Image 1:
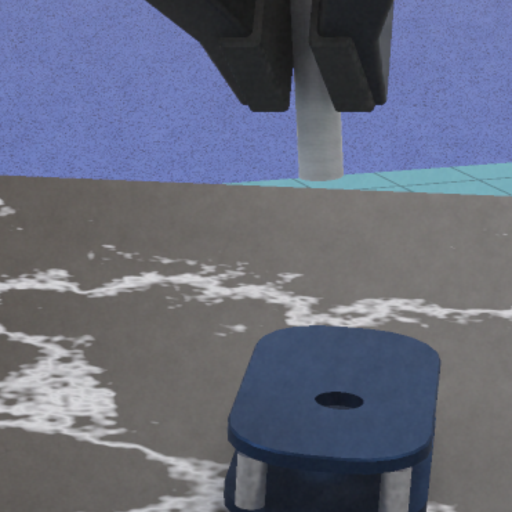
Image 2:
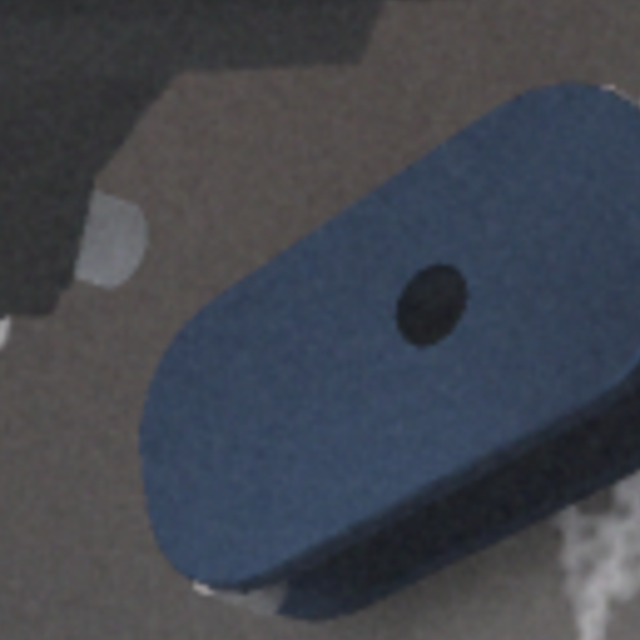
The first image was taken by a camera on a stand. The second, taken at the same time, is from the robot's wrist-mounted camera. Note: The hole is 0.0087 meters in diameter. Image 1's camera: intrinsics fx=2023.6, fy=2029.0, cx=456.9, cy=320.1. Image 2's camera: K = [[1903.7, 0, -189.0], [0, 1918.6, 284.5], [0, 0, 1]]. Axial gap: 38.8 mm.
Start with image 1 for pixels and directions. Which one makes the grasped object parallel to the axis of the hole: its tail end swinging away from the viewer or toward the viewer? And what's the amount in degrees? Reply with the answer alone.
Toward, 1°
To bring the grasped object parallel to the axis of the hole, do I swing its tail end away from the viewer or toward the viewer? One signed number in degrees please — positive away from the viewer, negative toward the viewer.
-1
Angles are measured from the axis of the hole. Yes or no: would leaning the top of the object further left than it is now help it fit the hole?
no
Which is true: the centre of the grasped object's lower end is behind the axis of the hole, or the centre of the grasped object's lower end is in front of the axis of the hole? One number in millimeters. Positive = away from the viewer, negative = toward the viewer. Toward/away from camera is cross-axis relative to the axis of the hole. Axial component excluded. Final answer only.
+5.6
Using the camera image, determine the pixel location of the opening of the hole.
(339, 400)
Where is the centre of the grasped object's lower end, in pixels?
(321, 175)
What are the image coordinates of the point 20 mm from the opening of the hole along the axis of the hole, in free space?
(347, 292)
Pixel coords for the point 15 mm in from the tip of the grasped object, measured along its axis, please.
(317, 89)
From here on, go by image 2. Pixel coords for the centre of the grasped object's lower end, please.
(115, 244)
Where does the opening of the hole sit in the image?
(431, 305)
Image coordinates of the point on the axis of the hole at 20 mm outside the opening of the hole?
(292, 234)
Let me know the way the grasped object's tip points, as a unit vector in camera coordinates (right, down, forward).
[0.80, 0.24, 0.55]
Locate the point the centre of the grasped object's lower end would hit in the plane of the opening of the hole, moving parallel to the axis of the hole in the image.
(402, 381)
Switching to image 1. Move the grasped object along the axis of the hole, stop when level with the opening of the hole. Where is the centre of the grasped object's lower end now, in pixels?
(307, 387)
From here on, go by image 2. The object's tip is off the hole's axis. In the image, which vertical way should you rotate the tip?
Down
